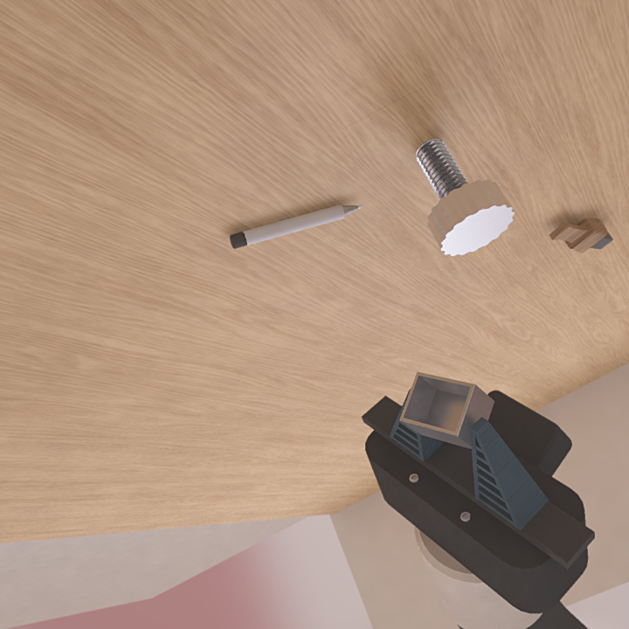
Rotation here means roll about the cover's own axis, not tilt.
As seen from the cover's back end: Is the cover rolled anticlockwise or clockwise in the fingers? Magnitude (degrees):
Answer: 15.7° clockwise
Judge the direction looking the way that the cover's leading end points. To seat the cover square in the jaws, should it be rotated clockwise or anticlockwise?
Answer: Anticlockwise
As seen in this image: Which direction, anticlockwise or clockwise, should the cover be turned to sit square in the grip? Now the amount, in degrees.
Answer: 15.7° clockwise
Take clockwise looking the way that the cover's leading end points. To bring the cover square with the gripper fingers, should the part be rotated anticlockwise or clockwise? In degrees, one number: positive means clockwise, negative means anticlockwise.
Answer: -15.7
